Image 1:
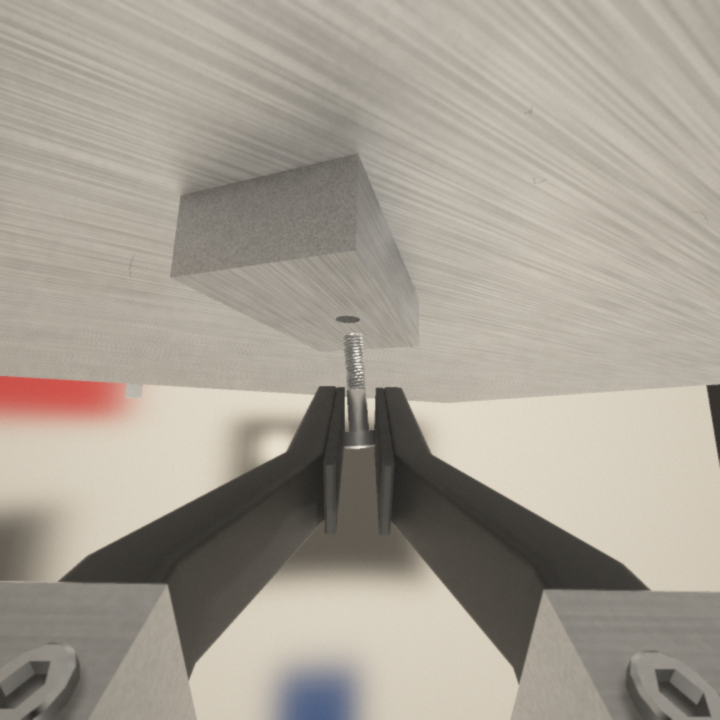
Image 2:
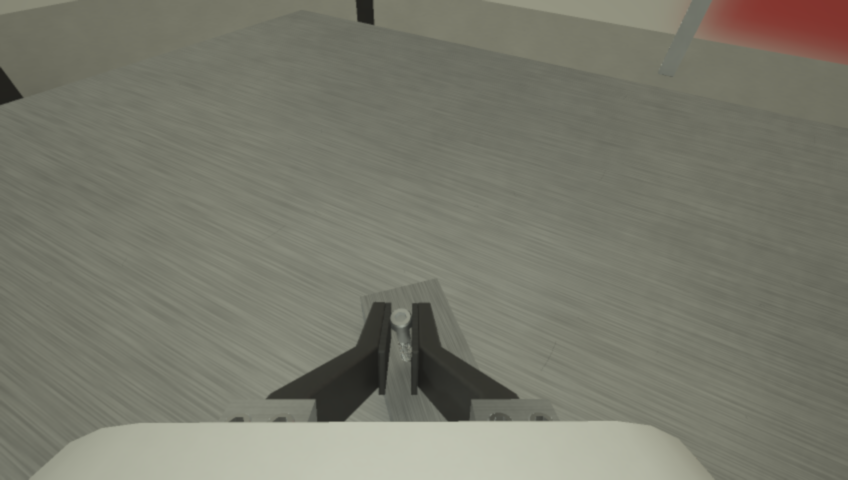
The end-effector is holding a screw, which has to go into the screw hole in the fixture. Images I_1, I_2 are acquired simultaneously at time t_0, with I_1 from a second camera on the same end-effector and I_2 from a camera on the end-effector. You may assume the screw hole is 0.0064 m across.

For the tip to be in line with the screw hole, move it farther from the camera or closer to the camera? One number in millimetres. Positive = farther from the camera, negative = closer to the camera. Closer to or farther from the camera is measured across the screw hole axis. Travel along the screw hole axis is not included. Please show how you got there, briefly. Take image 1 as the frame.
Image 1: tip at (352, 335), screw hole at (347, 319)
Image 2: tip at (407, 355), screw hole at (410, 354)
Let g be the gap along the axis, d the offset away from image 1's camera, and s the offset to the right in image 1
s ≈ 1.3 mm
In image 1 it looks 3.8 mm out along the axis: 0.95 g + 0.3 d = 3.8
In image 2 it looks -0.6 mm out along the axis: 0.47 g + 0.88 d + 0.02 s = -0.6
Solving: g = 5.1 mm, d = -3.4 mm
Final answer: 3.4

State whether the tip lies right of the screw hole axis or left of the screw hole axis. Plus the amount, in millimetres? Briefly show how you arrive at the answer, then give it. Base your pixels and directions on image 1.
Tip at (352, 335), screw hole at (347, 319)
Gap along the axis ≈ 5.1 mm
Pushed straight in, it lands at (353, 315)
Its miss has a component of 5.1 px right
Scale that way ≈ 3.88 px/mm
Offset = 5.1 / 3.88 = 1.3 mm
Final answer: 1.3 mm right

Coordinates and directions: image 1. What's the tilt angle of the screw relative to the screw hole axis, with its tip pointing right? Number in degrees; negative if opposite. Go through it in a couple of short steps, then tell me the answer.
Tip at (352, 335)
20 mm back along its center line: (358, 415)
If it were straight, that would be at (350, 415)
The difference has a component of 7.5 px right
At about 4.17 px/mm, that's 7.5 / 4.17 = 1.8 mm
Its rear end leans asin(1.8 / 20) = 5° that way, so its tip points left
Final answer: -5
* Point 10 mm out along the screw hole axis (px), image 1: (346, 356)
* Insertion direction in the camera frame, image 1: [0.02, -0.98, 0.18]
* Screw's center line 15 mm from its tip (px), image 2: (403, 335)
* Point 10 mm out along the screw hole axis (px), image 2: (411, 341)
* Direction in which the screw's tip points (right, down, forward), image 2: [0.04, 0.70, 0.72]
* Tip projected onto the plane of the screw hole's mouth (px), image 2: (407, 362)
